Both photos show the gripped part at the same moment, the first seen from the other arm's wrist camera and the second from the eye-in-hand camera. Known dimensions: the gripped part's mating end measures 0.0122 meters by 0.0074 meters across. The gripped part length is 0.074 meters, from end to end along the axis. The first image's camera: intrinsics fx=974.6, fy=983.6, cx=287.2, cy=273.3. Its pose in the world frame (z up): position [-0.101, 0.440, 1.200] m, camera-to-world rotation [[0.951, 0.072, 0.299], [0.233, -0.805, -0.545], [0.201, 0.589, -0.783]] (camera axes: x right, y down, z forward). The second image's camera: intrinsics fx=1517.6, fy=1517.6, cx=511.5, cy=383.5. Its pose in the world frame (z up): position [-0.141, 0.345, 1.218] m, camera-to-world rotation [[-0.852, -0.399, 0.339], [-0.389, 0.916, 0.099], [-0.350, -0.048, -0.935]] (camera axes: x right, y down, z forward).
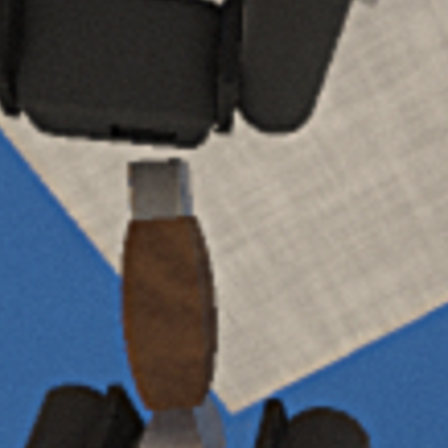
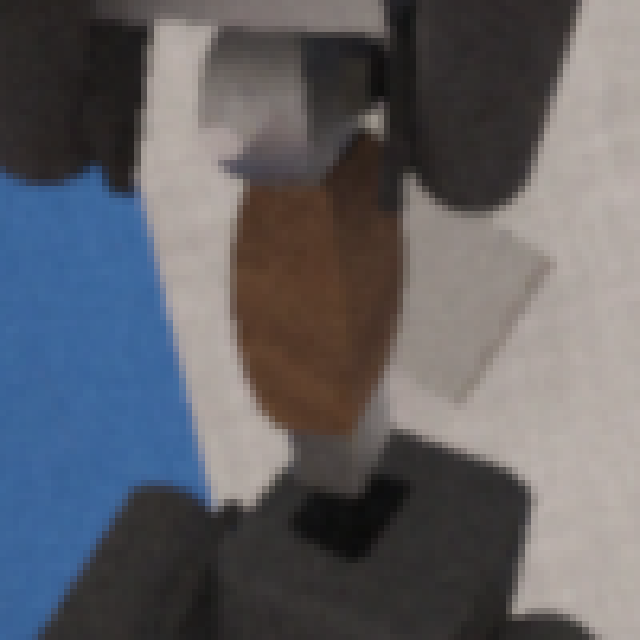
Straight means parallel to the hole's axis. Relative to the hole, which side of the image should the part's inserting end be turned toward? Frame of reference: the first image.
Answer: Right
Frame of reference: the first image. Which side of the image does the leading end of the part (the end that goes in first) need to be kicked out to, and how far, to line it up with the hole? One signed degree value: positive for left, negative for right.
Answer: -9.4°
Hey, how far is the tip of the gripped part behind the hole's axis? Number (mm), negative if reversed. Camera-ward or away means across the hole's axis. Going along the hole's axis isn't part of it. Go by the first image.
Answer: 3
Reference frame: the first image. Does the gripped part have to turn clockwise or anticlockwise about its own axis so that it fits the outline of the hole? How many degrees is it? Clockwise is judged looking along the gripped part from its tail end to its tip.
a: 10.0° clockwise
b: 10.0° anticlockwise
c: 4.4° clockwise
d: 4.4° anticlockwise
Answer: a
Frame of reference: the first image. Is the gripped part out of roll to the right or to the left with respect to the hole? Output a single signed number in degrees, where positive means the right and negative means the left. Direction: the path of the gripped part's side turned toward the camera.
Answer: -10.0
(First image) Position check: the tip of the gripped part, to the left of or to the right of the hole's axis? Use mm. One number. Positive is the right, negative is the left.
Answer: 3
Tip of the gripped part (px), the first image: (159, 162)
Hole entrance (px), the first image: (142, 134)
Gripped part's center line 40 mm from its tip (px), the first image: (184, 444)
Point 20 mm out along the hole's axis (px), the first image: (131, 280)
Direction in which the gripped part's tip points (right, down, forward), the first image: [-0.08, -1.00, -0.05]
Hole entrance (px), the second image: (349, 509)
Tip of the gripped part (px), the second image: (341, 458)
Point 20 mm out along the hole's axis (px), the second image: (362, 350)
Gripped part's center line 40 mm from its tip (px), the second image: (303, 84)
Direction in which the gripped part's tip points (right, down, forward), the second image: [0.02, 0.83, 0.55]
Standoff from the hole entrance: 3 mm
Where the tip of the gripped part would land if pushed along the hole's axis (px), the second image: (340, 482)
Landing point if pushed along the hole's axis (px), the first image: (161, 138)
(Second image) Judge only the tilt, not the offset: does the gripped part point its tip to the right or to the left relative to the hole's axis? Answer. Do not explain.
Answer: Right
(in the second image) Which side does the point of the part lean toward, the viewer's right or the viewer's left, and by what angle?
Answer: The viewer's right, 8.2°
